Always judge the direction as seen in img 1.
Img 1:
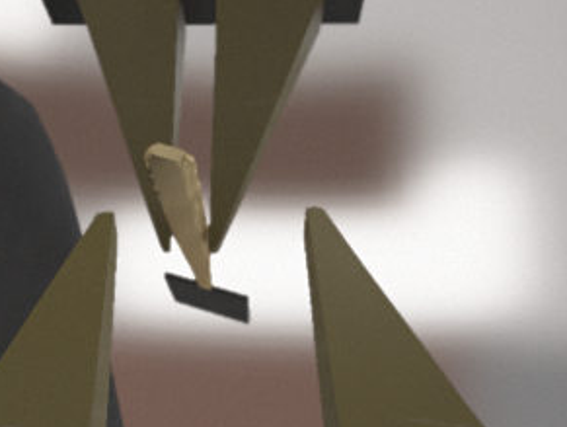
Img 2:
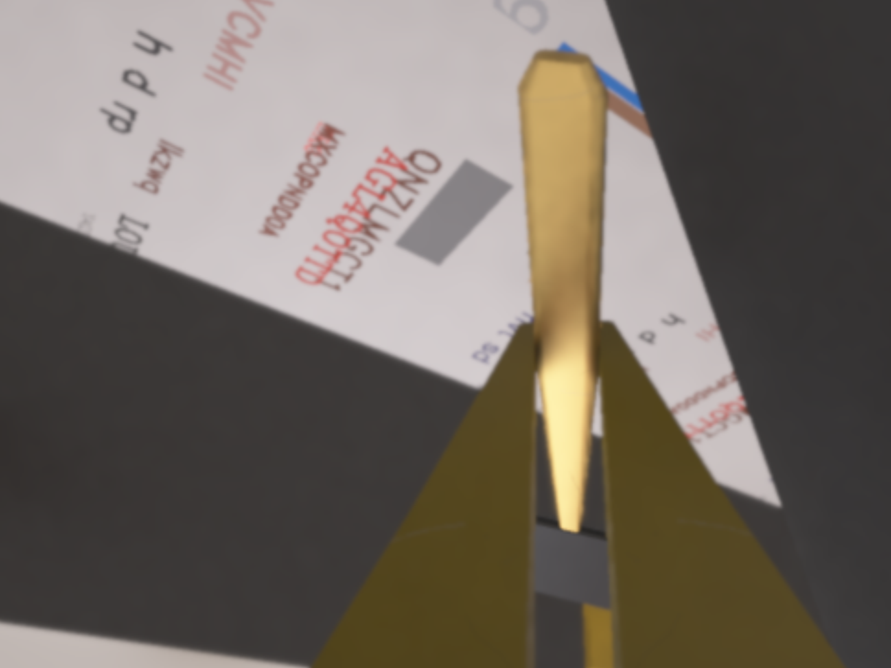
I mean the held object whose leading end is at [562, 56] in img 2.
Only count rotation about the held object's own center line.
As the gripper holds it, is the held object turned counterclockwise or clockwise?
Clockwise
